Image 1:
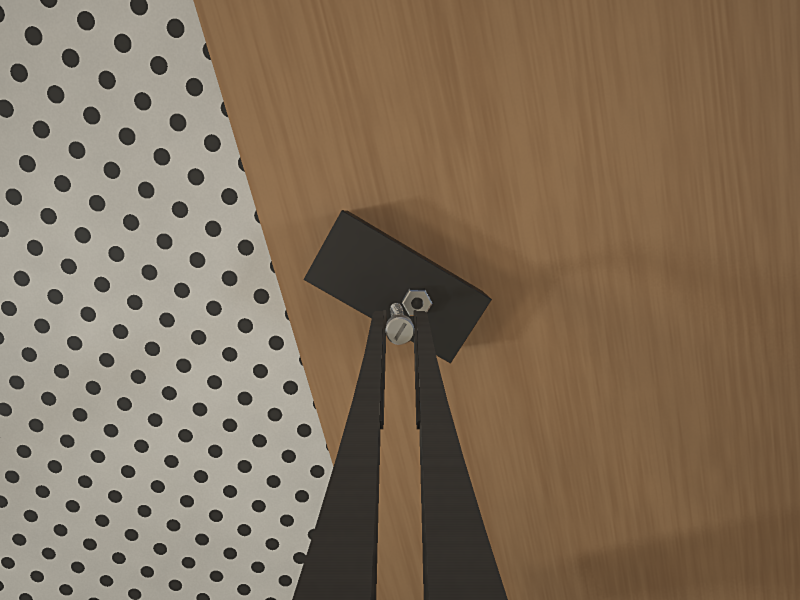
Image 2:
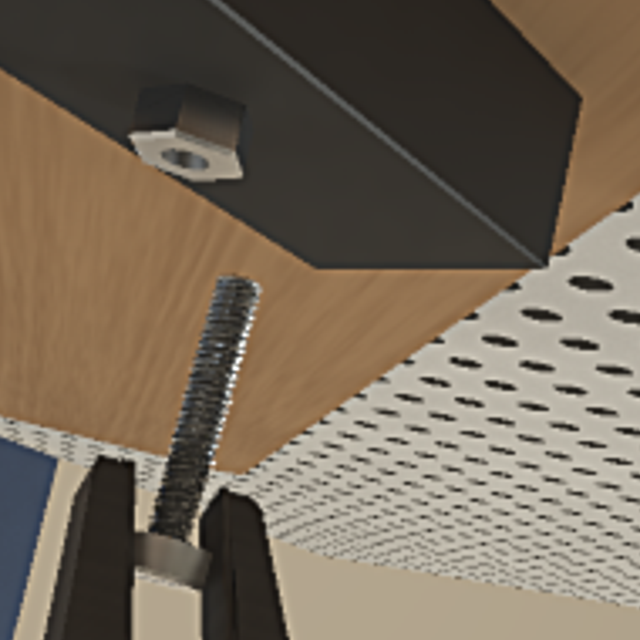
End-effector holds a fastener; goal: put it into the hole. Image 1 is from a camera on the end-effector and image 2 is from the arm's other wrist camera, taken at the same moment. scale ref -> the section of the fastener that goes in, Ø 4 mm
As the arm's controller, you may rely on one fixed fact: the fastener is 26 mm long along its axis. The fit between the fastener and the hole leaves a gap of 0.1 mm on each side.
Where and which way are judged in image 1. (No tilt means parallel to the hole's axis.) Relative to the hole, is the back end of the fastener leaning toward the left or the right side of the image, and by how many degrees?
Toward the right side, 3 degrees
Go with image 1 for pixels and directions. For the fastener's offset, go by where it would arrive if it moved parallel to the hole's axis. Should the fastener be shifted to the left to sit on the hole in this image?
No
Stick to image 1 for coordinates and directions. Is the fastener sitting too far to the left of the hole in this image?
Yes
